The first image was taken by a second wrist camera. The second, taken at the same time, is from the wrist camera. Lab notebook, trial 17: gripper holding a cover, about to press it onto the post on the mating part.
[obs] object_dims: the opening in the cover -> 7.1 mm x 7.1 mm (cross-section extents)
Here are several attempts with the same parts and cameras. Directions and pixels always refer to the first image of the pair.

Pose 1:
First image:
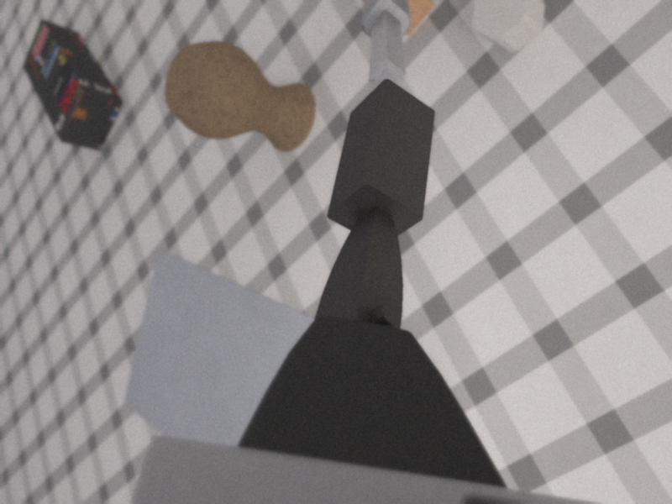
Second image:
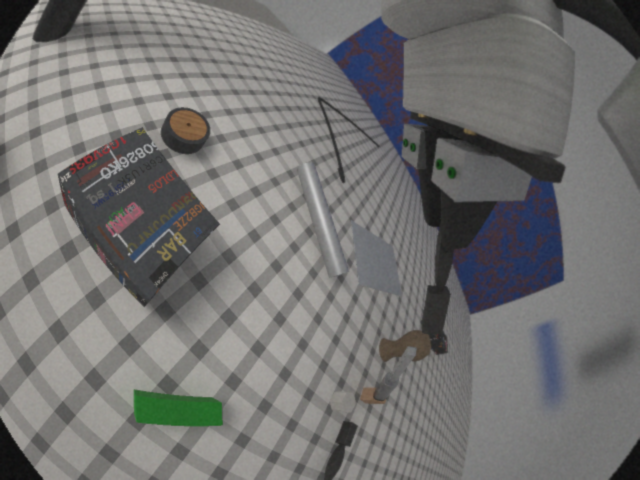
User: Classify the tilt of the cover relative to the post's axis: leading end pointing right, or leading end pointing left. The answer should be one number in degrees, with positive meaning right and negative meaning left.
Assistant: 8
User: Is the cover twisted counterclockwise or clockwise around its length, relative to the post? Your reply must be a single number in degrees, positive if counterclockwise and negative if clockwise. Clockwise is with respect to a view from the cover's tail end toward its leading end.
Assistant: 1
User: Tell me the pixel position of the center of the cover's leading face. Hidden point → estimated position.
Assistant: (392, 112)

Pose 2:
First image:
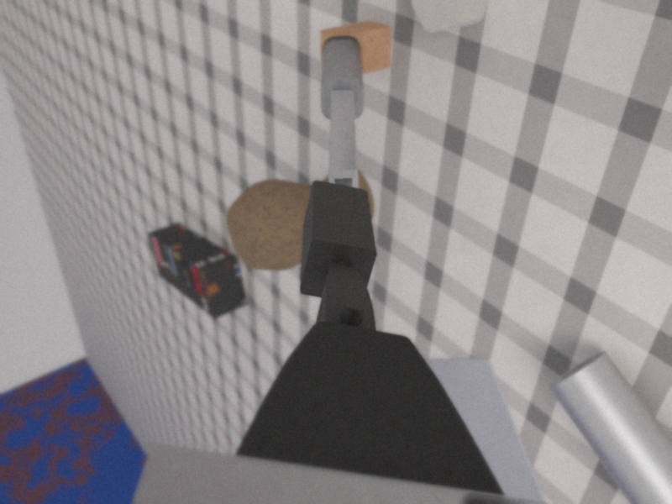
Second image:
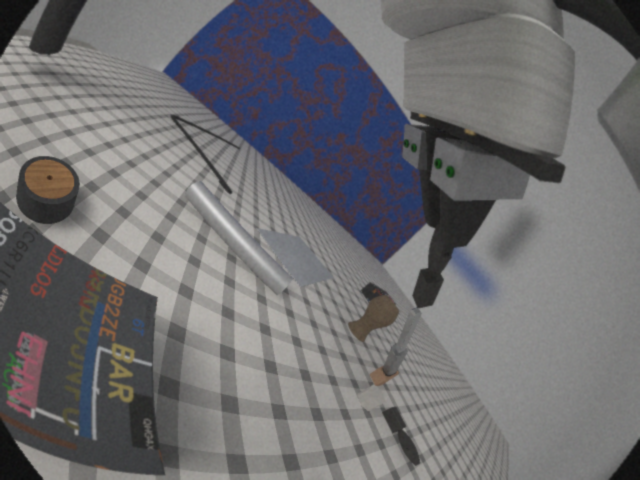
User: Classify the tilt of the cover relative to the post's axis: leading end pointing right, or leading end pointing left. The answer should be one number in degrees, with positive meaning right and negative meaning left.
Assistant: -2
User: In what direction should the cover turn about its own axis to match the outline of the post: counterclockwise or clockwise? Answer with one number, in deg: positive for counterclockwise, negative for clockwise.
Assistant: 14
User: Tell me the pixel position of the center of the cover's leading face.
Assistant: (334, 208)

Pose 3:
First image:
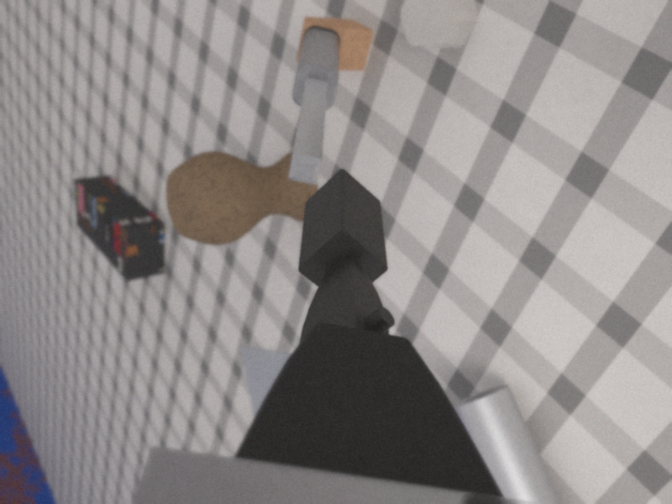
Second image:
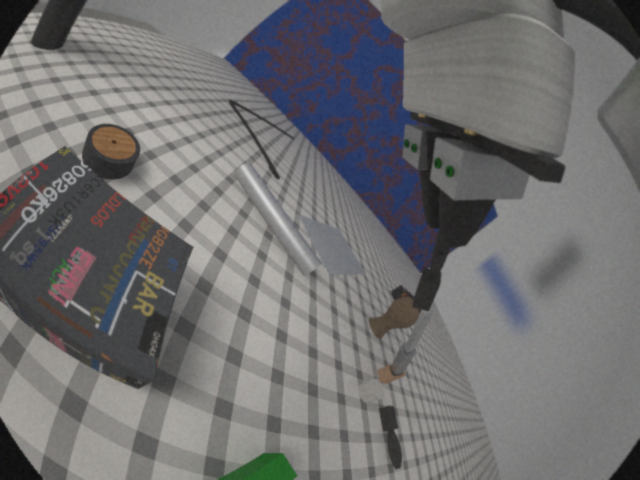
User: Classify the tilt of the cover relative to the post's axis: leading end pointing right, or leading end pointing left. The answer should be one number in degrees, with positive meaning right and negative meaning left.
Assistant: 0
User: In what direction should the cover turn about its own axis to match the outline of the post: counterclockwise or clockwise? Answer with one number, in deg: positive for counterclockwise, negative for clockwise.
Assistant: 31
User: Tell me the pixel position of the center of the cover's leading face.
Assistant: (342, 202)

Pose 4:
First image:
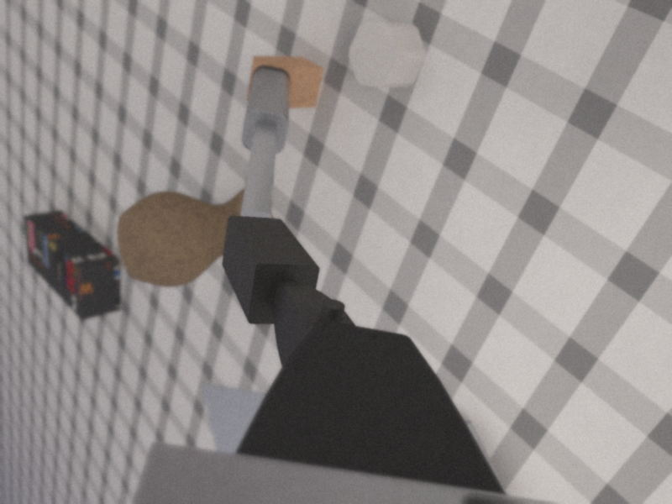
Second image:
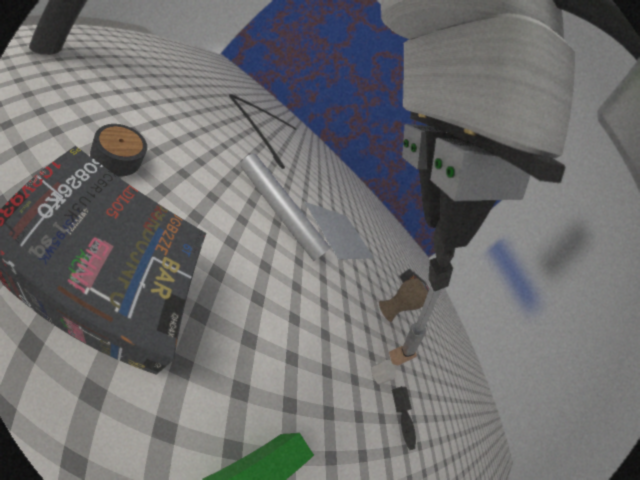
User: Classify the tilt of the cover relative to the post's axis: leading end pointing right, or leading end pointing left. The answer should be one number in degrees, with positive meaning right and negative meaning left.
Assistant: -15
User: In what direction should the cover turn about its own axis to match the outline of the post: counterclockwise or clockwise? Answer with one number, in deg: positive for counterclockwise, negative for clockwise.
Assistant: 0
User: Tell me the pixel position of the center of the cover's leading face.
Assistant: (252, 242)

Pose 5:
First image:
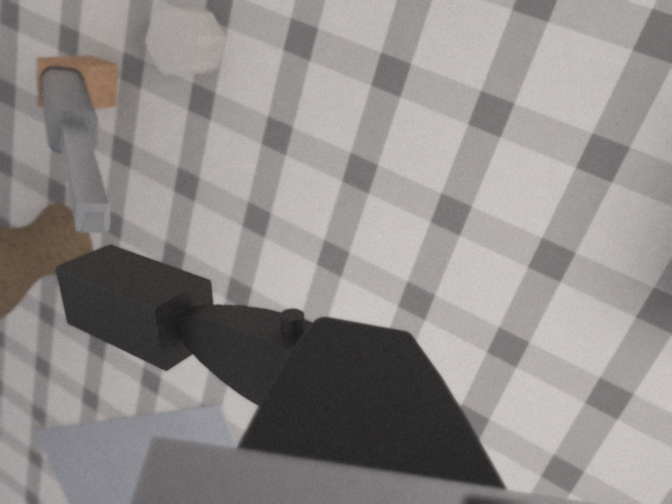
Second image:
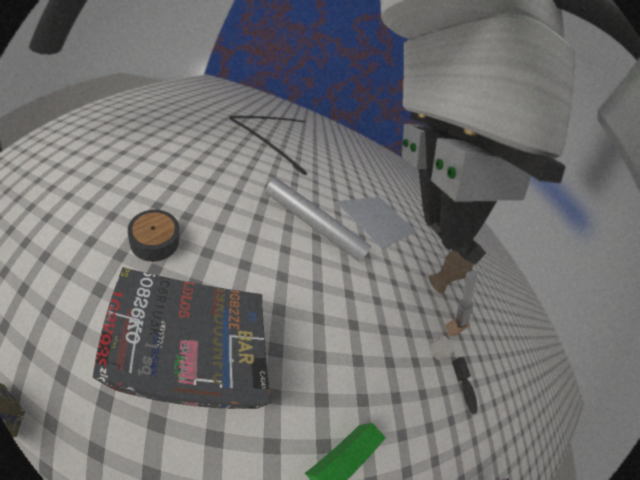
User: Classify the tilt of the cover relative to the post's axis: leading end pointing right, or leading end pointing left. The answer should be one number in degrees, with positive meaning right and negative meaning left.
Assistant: -32
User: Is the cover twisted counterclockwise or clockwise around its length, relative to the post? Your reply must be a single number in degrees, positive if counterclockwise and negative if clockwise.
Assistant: 9
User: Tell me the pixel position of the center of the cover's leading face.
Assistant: (89, 283)
